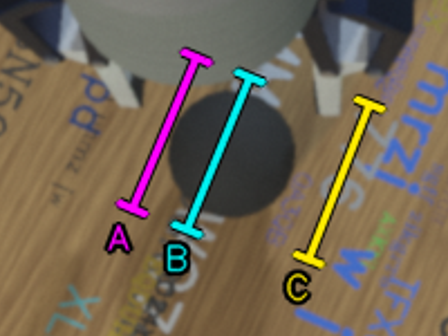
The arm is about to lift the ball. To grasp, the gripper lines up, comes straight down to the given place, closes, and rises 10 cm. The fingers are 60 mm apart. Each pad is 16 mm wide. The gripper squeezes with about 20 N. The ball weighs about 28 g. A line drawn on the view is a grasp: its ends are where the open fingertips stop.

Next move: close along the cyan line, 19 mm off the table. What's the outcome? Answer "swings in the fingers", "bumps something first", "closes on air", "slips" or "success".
success
